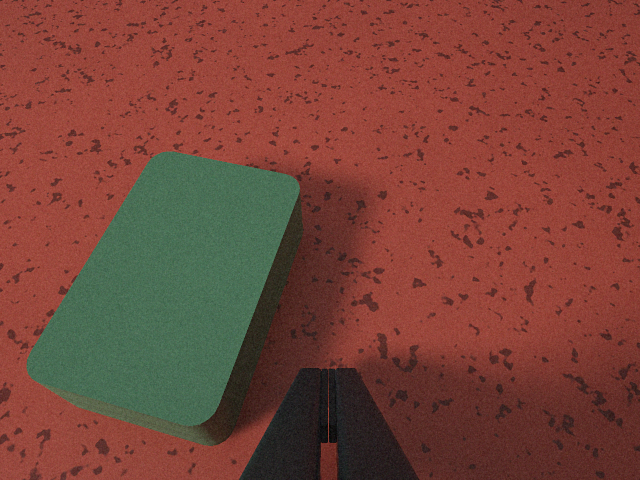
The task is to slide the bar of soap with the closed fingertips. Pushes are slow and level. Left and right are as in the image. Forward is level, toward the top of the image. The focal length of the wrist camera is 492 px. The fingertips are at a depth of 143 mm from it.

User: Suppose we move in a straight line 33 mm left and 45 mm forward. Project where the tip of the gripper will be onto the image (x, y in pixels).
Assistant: [231, 245]

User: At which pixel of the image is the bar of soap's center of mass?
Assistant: [187, 284]

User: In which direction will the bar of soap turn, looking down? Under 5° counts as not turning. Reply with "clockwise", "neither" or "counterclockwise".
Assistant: counterclockwise

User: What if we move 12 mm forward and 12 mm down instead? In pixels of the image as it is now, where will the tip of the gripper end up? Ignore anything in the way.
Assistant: [327, 350]
